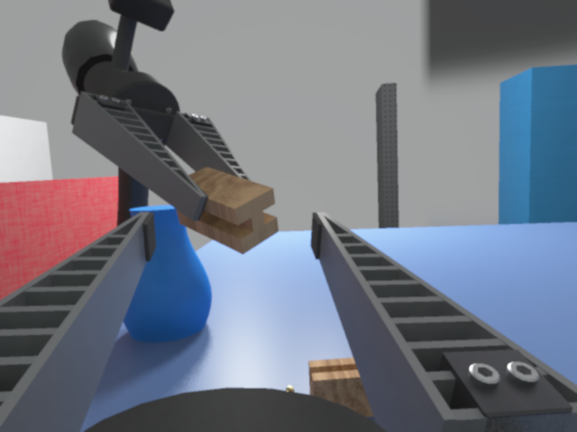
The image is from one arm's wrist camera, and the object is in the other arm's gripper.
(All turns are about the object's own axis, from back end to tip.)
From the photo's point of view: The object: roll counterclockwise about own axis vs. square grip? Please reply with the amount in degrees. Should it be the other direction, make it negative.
25
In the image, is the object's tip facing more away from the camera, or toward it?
toward
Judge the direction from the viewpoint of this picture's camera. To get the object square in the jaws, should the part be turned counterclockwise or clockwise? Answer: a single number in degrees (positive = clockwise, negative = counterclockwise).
25
